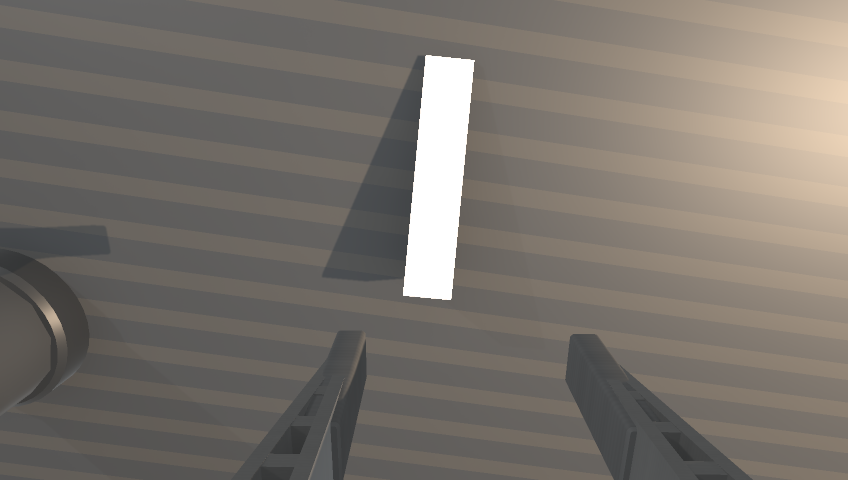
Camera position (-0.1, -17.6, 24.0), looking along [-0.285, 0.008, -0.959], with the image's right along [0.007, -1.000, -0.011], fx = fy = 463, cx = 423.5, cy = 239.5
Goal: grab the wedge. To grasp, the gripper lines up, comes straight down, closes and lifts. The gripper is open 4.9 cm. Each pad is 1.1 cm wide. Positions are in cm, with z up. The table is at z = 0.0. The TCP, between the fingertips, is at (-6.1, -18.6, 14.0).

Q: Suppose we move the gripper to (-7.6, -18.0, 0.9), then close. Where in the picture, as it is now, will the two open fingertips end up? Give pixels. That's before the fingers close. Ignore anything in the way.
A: (387, 251) and (480, 252)

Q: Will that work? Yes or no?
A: Yes

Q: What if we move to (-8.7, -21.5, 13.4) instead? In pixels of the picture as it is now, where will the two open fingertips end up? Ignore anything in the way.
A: (477, 431) and (658, 434)

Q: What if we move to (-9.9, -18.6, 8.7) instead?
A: (387, 372) and (517, 374)
